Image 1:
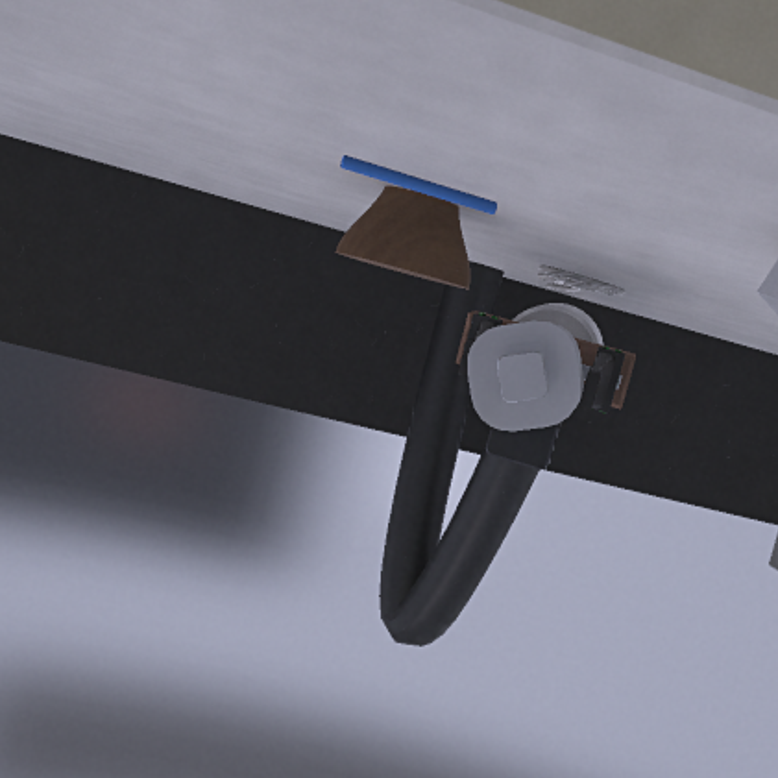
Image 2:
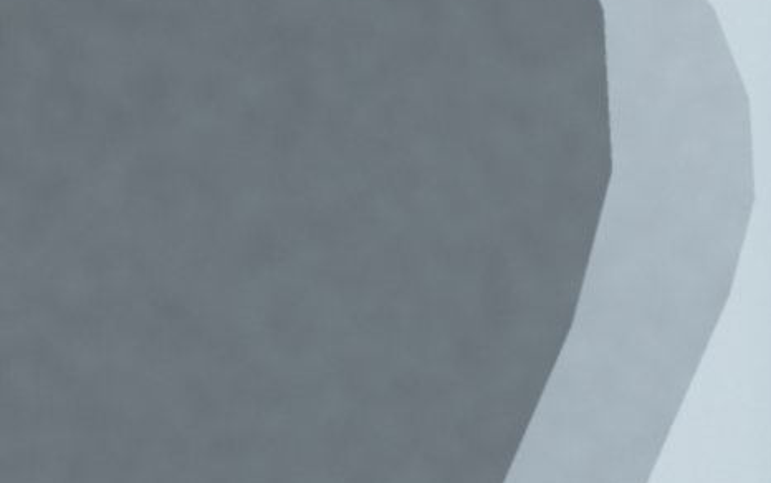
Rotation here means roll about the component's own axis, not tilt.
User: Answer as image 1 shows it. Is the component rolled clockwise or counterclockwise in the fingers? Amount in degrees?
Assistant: 24° counterclockwise
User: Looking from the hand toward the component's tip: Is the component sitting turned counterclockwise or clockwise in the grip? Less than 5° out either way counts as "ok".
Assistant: Clockwise
